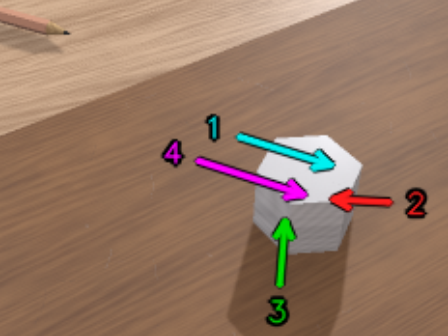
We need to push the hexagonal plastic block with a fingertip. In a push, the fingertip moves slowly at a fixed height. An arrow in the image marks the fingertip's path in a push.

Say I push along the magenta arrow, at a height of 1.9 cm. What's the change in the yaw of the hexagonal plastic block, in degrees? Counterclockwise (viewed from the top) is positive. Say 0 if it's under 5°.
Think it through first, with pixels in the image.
The push goes from (198, 160) to (303, 194).
In the image, it goes mostly right.
The center of mass is at (306, 194).
The push's line passes through the center of mass.
Pushing right, through the center of mass, slides it with almost no turn.
Answer: 0
